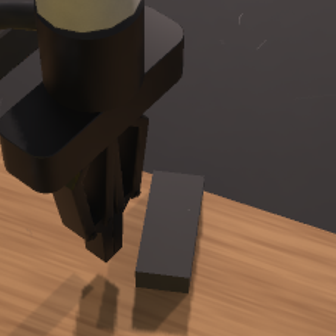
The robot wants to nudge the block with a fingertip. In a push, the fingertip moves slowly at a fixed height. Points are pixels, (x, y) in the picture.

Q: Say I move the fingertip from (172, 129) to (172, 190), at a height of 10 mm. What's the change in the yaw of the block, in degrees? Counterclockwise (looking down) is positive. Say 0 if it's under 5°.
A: 0
